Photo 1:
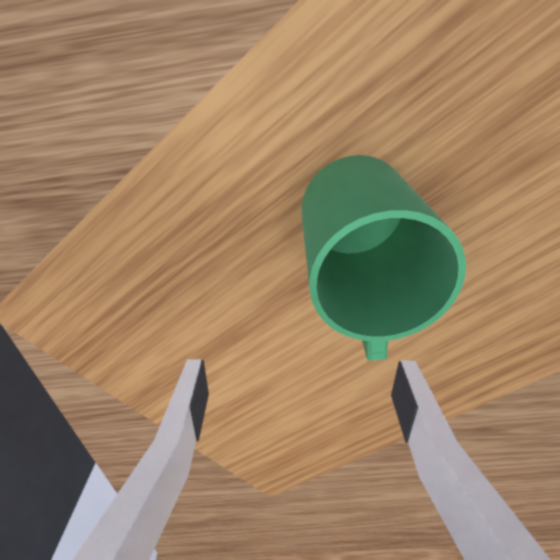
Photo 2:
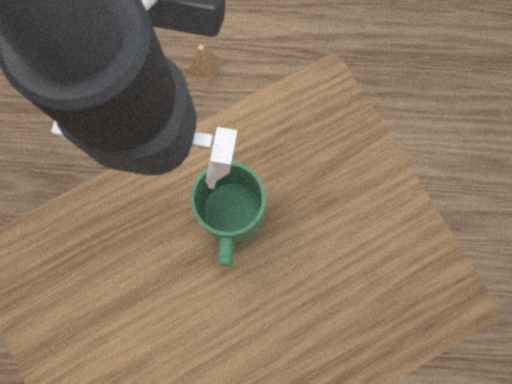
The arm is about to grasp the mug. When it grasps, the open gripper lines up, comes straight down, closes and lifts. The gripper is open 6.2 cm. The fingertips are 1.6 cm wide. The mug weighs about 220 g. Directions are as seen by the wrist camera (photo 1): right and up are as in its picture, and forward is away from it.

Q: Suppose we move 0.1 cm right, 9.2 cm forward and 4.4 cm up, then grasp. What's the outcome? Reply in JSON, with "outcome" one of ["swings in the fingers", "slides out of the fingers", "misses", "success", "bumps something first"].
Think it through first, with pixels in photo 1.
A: Open fingertips: [239, 259] and [346, 259]
Their height above the table: 6.2 cm
Way in: clear.
The fingers overlap it by 3.7 cm from their tips.
Width at the pads: 0.5 cm
Once gripped, the pads press on it about 10° from head-on.
Weight: about 220 g
Center of mass: [364, 243], 3.5 cm horizontally from the middle of where it's gripped
The pads can hold that.
Answer: {"outcome": "success"}

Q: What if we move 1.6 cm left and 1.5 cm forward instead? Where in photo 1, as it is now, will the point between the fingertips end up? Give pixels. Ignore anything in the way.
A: [254, 366]

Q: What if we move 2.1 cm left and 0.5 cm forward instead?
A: [238, 374]

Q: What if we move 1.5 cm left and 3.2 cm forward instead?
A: [260, 357]

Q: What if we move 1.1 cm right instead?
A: [334, 378]

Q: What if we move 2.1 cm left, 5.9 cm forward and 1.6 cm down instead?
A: [250, 378]

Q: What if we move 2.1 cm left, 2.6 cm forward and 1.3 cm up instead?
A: [244, 328]

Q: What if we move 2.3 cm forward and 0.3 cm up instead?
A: [297, 355]

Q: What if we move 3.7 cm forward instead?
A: [295, 355]
